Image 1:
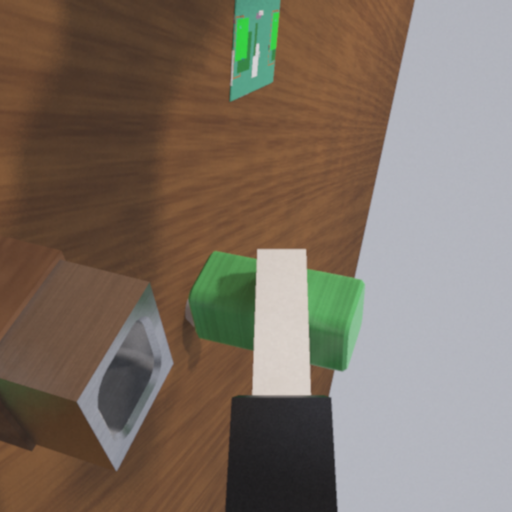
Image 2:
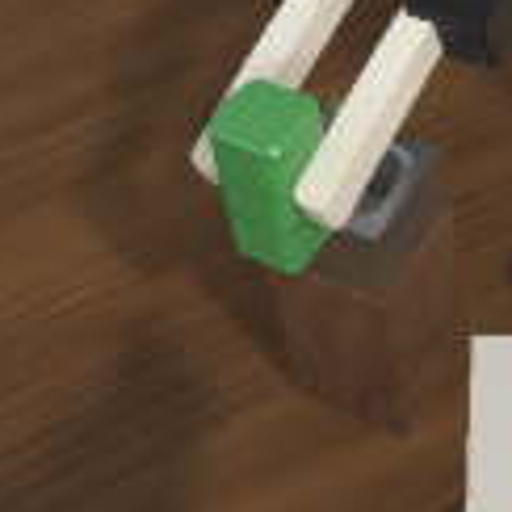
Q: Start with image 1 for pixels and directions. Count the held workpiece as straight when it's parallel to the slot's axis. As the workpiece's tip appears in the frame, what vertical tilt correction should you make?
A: Tip tilted up

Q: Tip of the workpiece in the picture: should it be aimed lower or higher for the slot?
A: higher

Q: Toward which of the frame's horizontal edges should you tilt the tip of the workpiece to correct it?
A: Toward the top edge

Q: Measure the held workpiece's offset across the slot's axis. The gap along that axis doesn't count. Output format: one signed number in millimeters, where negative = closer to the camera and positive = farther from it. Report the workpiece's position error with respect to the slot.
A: 12.8

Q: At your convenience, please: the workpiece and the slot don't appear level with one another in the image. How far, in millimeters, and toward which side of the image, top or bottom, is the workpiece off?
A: Toward the top, 22.1 mm

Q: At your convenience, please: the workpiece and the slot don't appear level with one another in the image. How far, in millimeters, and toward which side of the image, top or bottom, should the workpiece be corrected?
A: Toward the bottom, 22.1 mm
